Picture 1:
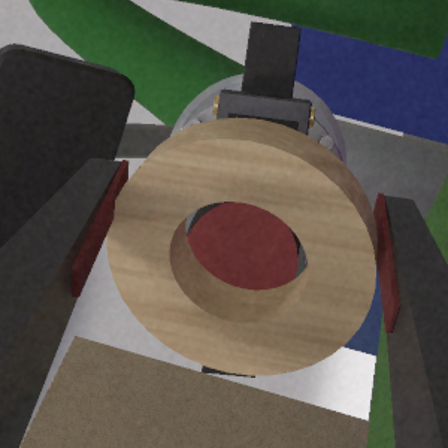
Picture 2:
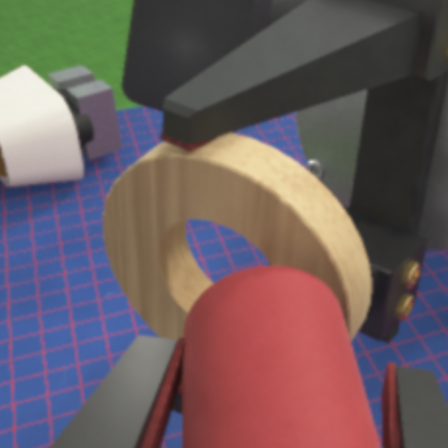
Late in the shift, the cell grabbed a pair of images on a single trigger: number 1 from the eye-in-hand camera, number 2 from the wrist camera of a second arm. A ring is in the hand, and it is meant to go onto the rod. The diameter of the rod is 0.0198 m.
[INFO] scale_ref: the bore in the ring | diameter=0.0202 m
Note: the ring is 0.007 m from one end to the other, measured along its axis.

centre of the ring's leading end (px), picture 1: [249, 234]
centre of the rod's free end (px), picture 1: [240, 260]
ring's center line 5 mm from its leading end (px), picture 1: [241, 255]
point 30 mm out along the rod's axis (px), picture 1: [235, 284]
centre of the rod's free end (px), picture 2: [264, 331]
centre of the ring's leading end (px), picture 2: [219, 281]
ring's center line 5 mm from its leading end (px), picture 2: [238, 260]
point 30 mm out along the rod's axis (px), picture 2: [248, 211]
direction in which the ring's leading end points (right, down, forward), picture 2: [-0.39, 0.48, -0.79]
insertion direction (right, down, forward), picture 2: [0.20, 0.45, -0.87]
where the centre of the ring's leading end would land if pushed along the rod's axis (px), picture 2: [223, 338]
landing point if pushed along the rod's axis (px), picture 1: [249, 230]

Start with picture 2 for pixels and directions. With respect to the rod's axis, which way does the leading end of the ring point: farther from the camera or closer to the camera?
farther

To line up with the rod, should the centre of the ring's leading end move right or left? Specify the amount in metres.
right, 0.0051 m

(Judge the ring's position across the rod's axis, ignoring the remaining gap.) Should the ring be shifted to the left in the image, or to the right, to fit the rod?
It should be shifted to the right.

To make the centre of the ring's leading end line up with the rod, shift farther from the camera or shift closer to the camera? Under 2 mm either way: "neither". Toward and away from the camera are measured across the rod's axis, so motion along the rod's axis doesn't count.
neither

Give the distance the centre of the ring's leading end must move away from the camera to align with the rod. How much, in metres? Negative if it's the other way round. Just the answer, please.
-0.0001

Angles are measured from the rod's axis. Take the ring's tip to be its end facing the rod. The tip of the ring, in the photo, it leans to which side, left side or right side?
left

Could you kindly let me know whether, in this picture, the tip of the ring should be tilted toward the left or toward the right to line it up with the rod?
The tip should be tilted toward the right.

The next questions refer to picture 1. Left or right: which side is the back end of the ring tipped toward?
Left

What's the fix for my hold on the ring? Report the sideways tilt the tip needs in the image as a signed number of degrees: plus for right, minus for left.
-12°
